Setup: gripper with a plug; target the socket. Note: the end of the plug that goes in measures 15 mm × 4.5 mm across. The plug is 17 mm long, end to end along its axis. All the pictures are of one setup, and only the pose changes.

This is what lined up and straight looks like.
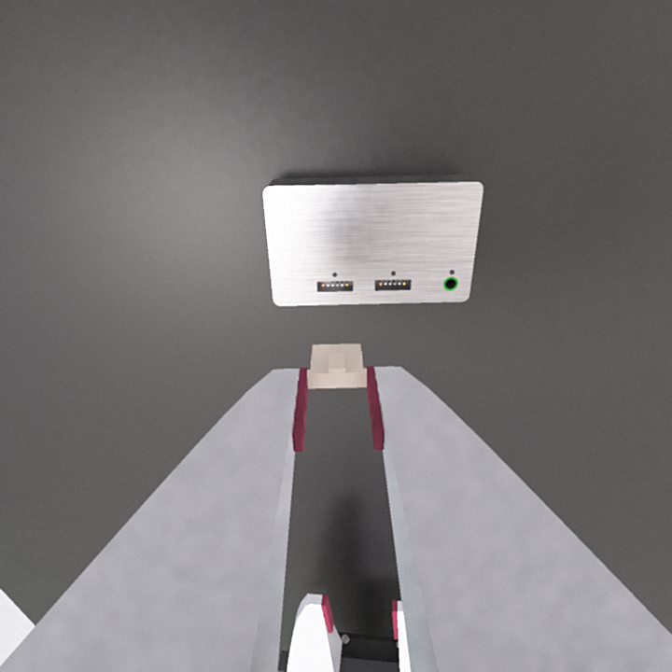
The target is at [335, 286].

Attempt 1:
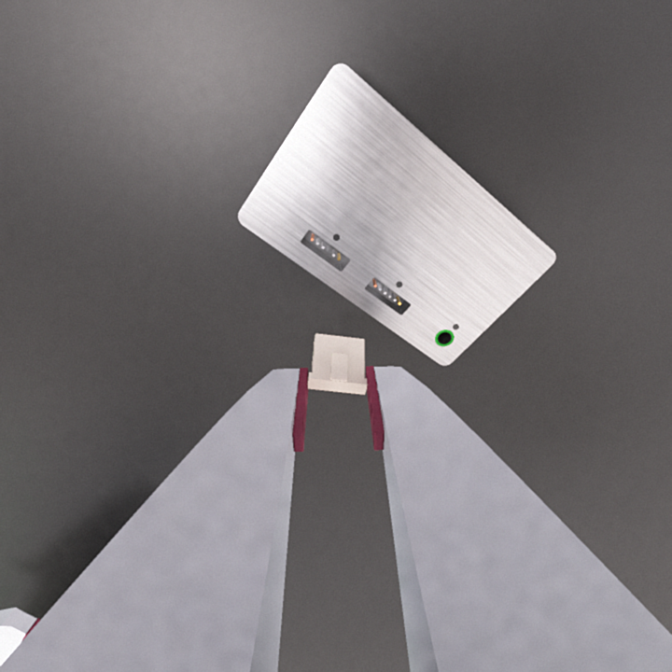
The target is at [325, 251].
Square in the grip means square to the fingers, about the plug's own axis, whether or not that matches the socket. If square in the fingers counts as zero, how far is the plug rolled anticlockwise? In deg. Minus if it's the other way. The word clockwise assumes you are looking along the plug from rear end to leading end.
-8
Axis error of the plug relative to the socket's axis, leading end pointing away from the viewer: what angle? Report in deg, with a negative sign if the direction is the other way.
-20
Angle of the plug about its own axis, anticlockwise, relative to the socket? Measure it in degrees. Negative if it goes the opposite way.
30

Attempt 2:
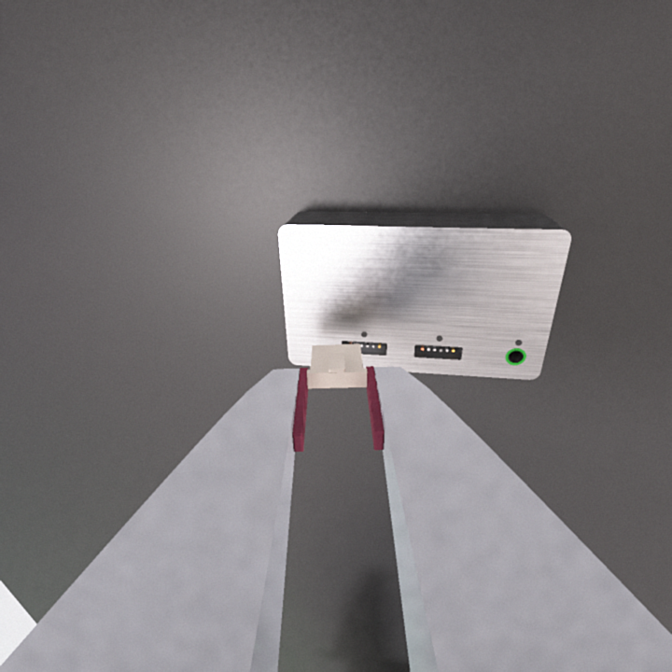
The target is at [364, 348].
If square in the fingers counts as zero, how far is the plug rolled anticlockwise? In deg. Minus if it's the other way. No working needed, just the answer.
0
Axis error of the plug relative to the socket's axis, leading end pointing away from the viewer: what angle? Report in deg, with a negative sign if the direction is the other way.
3
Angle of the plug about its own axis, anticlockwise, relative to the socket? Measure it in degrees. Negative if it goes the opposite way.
0

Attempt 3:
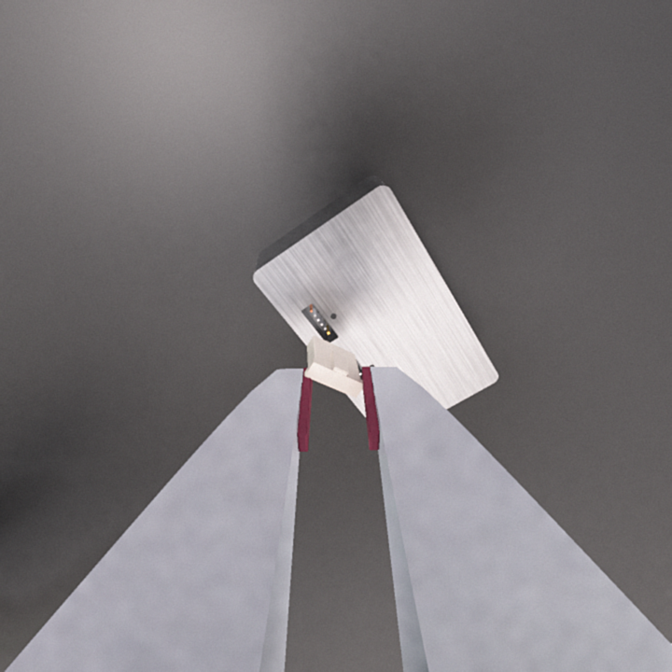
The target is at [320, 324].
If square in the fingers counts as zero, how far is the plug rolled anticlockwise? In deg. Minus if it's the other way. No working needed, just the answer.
-31
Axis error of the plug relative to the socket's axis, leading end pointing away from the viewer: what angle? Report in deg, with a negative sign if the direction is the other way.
0
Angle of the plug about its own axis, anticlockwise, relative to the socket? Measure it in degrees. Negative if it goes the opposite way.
27

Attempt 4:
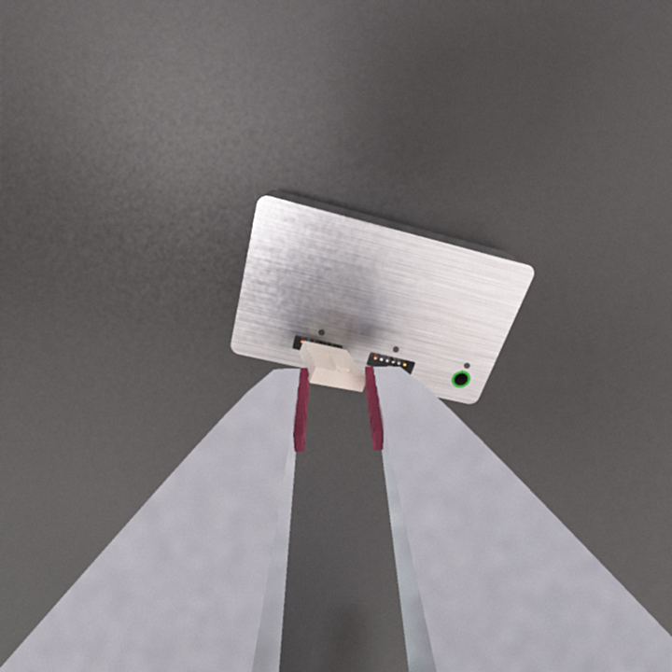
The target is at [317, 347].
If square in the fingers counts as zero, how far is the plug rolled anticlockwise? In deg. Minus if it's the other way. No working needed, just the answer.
-23
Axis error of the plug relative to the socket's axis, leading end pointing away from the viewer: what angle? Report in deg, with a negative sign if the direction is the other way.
-4
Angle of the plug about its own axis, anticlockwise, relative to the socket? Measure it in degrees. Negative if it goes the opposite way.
-6
